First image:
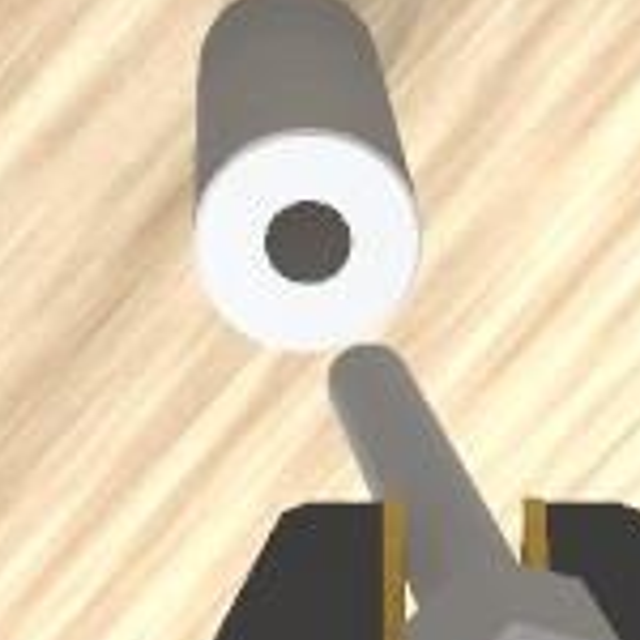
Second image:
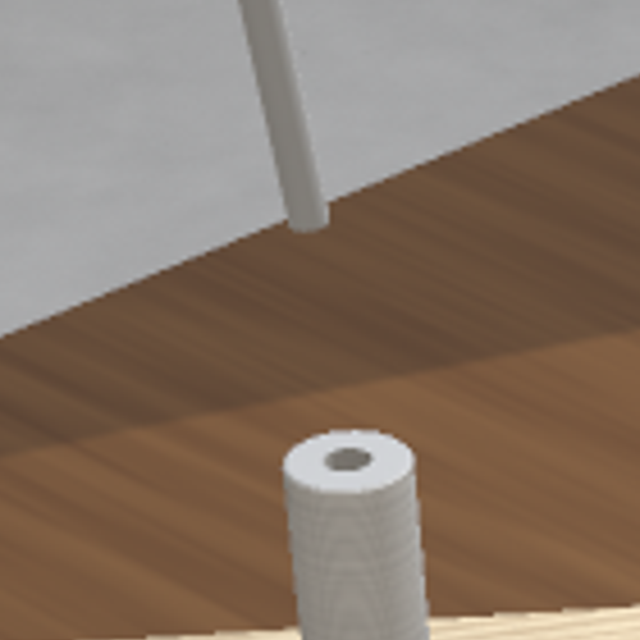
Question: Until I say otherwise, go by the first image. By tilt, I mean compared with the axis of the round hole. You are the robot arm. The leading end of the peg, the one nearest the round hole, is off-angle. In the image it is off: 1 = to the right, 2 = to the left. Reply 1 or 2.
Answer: 2
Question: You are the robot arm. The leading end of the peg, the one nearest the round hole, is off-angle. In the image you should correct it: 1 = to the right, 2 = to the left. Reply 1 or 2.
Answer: 1
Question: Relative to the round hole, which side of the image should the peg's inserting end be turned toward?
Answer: Right
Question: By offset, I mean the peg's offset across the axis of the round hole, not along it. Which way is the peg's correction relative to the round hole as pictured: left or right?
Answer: Left
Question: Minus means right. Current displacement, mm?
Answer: -2.6 mm
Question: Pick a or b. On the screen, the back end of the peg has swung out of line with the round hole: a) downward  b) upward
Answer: b
